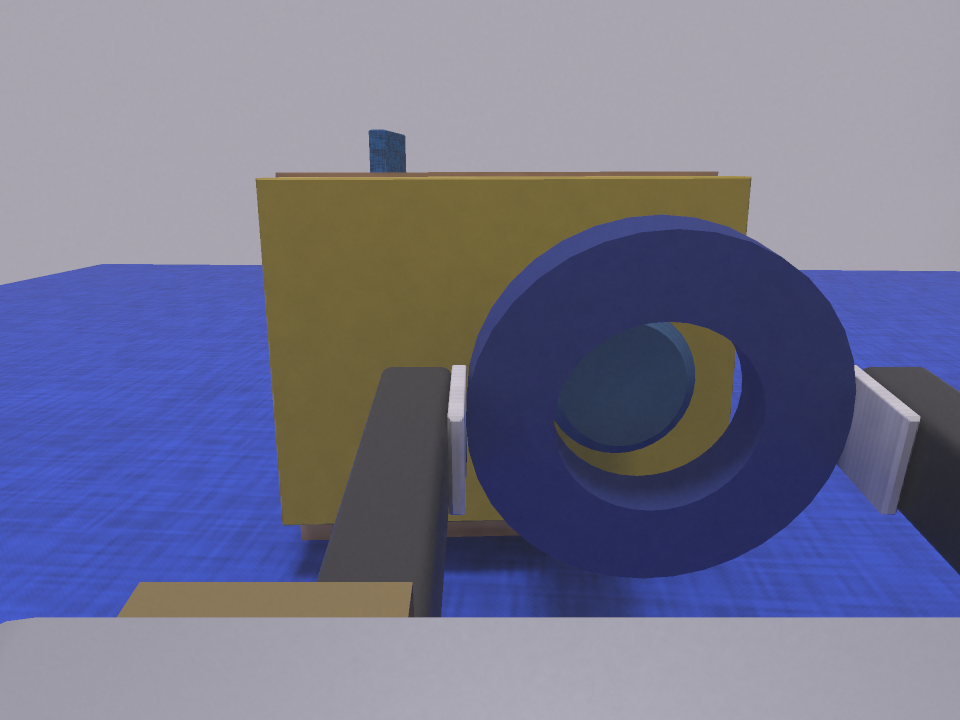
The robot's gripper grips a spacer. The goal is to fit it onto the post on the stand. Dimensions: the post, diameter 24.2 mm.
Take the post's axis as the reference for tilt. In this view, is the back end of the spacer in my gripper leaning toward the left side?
Yes

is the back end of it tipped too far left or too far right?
left

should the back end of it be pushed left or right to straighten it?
right

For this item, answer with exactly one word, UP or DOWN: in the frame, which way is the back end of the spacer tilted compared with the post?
DOWN

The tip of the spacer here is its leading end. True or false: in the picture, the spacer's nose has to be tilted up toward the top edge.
False

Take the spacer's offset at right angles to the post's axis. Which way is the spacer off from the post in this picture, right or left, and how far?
Right, 1.3 mm

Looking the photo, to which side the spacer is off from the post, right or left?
Right

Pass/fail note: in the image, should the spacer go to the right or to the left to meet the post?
To the left

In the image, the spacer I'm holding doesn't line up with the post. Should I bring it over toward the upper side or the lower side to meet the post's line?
lower

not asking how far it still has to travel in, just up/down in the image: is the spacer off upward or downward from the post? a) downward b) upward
b

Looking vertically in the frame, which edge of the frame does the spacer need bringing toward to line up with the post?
The bottom edge
